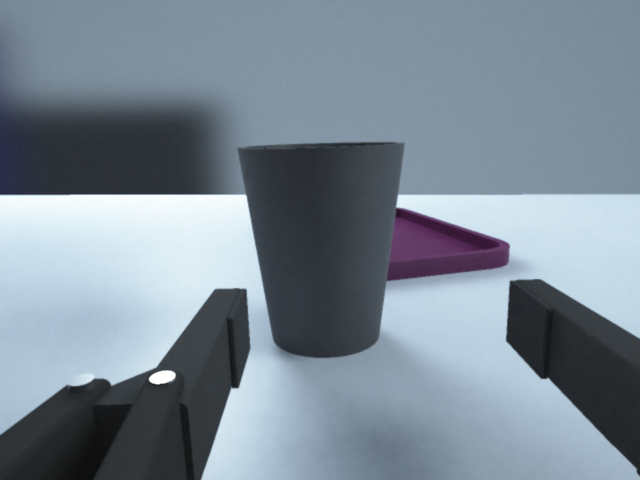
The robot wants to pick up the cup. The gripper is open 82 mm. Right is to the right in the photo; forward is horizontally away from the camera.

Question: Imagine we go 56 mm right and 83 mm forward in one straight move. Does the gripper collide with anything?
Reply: Yes
